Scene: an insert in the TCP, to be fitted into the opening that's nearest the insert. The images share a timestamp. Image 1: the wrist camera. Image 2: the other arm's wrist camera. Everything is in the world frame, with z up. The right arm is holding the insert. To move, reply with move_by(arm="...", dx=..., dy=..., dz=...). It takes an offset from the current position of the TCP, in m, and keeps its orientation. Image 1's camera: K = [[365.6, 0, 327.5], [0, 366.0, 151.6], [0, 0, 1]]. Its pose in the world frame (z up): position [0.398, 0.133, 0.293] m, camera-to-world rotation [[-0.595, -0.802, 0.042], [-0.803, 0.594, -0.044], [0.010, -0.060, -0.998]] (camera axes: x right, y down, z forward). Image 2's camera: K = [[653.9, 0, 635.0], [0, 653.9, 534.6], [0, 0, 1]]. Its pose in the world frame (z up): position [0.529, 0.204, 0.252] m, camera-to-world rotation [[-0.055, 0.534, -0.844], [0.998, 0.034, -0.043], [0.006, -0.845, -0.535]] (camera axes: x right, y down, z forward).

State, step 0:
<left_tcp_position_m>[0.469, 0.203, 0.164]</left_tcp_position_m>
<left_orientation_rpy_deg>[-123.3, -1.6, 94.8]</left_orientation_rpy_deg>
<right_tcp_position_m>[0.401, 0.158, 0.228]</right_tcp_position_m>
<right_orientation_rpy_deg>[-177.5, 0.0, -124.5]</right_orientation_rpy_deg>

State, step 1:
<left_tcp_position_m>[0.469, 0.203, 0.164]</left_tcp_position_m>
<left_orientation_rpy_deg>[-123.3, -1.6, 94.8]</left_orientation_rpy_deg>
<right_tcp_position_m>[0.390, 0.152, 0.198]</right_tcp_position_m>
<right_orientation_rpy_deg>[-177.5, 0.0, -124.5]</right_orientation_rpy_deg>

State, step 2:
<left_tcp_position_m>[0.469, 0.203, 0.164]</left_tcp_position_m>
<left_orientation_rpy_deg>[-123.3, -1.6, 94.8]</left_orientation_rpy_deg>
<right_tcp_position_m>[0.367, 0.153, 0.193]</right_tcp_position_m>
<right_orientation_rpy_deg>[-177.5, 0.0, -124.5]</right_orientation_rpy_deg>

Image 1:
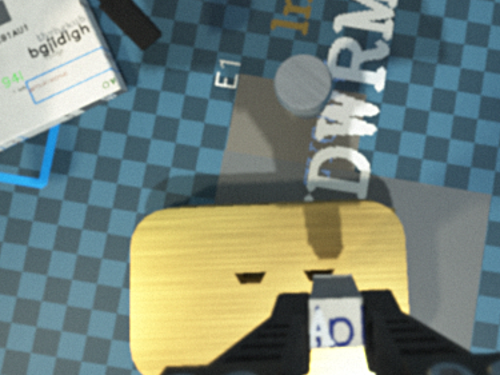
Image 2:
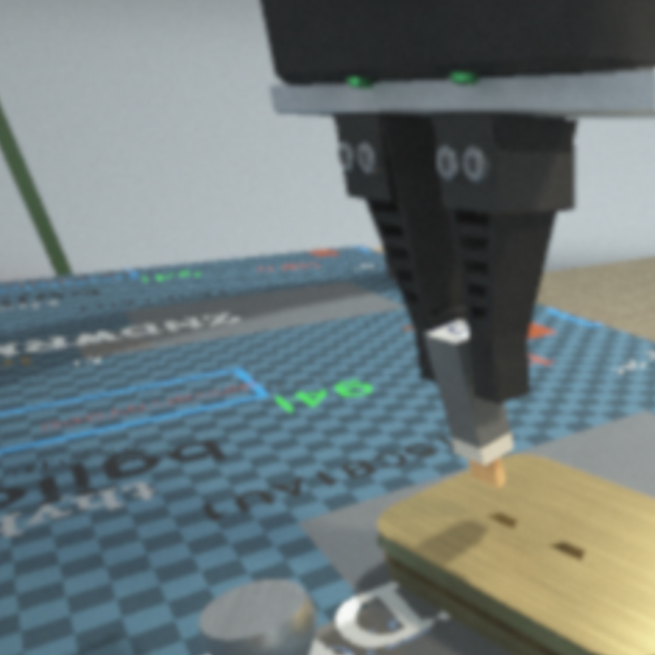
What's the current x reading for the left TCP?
0.469 m

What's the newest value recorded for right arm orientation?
[-177.5, 0.0, -124.5]

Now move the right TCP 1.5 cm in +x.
move_by(arm="right", dx=0.015, dy=0.000, dz=0.000)
